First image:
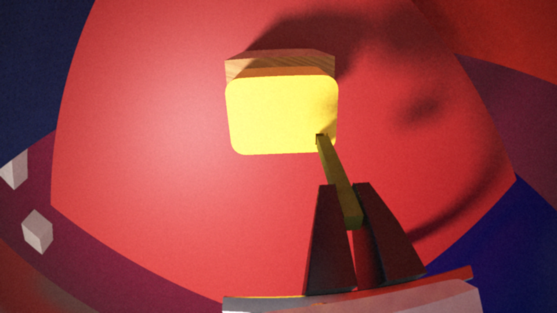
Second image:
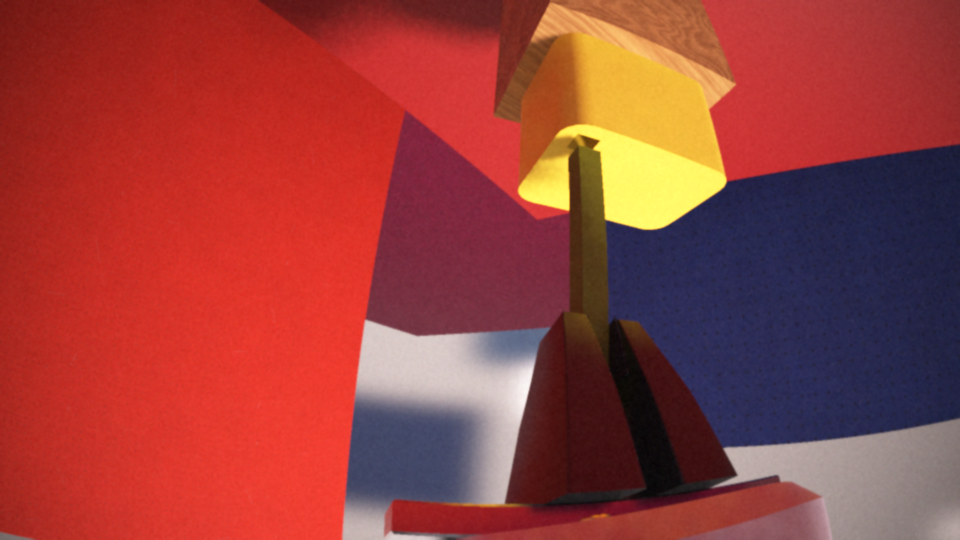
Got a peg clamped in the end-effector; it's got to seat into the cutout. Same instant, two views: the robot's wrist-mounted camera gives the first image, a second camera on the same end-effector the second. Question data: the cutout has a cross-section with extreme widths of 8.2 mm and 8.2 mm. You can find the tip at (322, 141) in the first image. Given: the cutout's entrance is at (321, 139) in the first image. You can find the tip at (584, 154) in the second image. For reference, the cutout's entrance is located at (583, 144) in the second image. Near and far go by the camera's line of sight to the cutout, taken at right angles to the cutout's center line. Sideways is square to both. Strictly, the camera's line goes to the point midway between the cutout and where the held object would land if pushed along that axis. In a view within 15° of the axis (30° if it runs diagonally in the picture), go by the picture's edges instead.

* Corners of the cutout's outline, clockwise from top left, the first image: (315, 133), (327, 133), (327, 144), (315, 144)
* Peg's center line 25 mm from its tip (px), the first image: (329, 160)
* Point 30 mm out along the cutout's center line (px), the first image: (330, 161)
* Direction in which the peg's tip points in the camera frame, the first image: [0.00, -0.48, 0.88]
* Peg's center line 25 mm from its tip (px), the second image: (587, 227)
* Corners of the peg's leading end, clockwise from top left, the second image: (578, 144), (600, 151), (589, 163), (567, 158)
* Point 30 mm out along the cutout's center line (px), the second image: (587, 229)
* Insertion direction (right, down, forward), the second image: [0.08, -0.94, 0.33]
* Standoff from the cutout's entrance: 4 mm
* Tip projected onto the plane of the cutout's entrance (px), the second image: (583, 144)
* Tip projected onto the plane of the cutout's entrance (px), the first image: (321, 138)
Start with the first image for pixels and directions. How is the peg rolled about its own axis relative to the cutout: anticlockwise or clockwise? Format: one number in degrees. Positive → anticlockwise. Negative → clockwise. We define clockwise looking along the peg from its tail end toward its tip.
0
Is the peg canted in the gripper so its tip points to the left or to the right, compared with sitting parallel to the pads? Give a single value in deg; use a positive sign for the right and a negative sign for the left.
0
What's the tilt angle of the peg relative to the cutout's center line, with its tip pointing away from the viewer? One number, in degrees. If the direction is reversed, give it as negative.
0
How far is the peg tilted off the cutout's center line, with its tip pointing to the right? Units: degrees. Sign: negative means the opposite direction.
0
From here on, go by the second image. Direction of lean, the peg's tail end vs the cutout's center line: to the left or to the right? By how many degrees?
0°
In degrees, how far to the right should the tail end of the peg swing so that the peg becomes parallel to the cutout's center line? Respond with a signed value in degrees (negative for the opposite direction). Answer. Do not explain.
0
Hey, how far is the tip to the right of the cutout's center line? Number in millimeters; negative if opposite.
0
